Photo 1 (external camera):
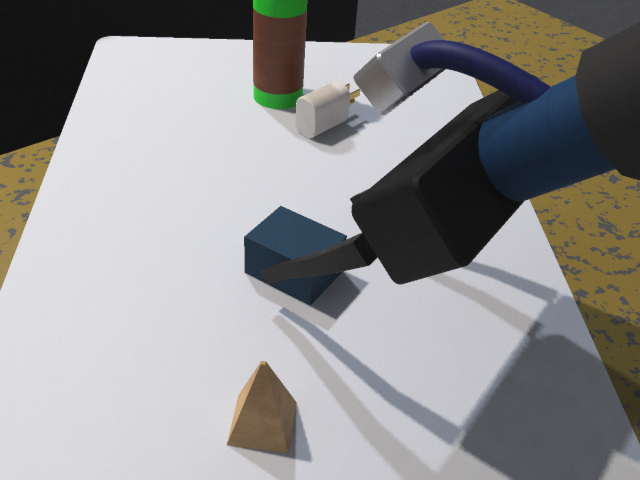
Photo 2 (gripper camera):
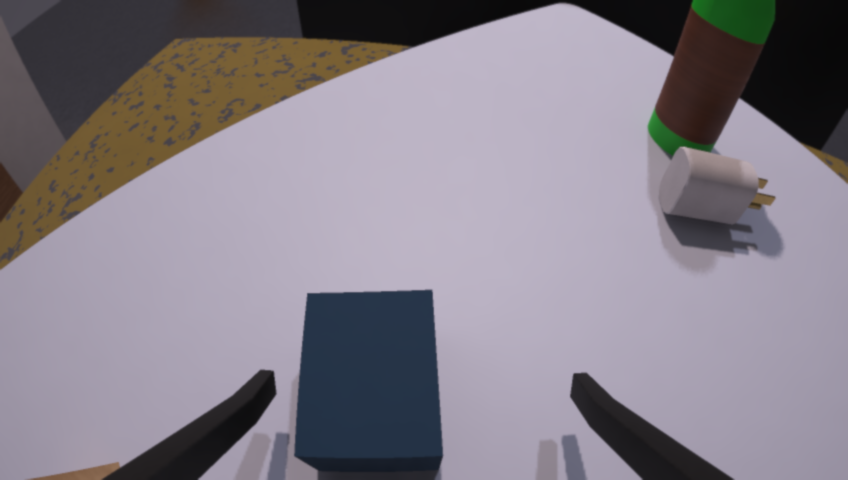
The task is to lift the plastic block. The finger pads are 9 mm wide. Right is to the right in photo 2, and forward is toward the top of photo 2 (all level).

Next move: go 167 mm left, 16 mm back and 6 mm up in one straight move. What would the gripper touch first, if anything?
The plastic block
